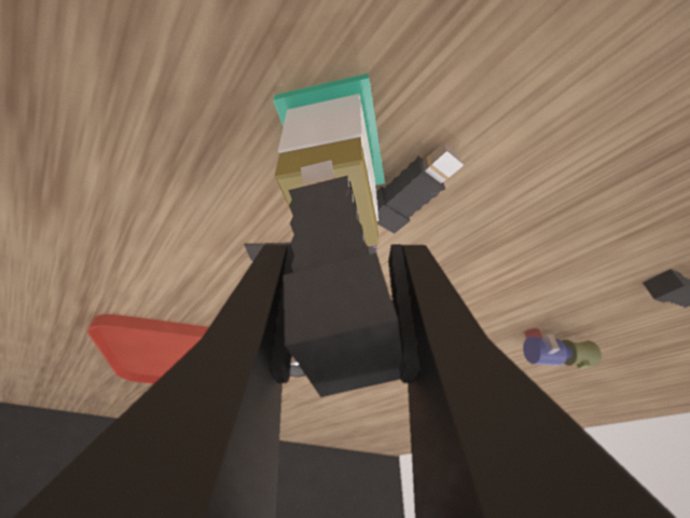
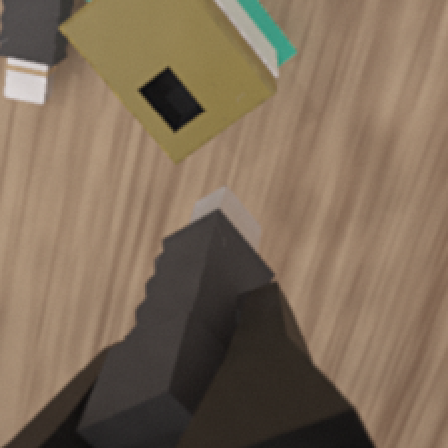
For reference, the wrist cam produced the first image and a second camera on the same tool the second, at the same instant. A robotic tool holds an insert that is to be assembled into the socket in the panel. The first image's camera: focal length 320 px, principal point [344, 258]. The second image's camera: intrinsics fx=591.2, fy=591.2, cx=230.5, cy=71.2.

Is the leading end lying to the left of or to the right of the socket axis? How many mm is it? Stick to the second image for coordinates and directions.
right, 18.8 mm

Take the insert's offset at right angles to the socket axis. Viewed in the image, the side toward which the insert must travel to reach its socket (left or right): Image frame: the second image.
Left

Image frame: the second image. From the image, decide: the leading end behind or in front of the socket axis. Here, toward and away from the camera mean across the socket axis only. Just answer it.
behind

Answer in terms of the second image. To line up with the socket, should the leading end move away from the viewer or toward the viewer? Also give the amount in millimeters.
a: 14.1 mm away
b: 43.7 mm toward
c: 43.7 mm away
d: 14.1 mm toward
d

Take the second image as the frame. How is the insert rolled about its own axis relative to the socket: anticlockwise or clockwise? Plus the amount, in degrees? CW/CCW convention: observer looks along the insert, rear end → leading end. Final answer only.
clockwise, 2 deg

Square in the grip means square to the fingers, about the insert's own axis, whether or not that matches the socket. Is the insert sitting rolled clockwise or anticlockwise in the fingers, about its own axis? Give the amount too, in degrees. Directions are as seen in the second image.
anticlockwise, 11 deg

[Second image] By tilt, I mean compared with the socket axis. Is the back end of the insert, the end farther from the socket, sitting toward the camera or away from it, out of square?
Away from it

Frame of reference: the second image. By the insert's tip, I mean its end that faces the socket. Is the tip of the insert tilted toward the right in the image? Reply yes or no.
yes

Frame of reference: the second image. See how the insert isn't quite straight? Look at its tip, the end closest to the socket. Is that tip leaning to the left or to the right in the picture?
Right
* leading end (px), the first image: [321, 182]
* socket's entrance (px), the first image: [341, 198]
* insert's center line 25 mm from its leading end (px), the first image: [332, 245]
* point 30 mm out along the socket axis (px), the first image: [340, 262]
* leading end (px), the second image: [228, 213]
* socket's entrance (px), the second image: [171, 100]
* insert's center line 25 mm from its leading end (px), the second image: [208, 301]
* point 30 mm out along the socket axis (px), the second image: [148, 147]
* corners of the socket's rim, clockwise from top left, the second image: [137, 89], [168, 65], [206, 110], [174, 134]
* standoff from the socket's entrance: 20.3 mm
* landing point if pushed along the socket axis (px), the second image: [233, 173]
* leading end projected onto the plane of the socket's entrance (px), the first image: [324, 141]
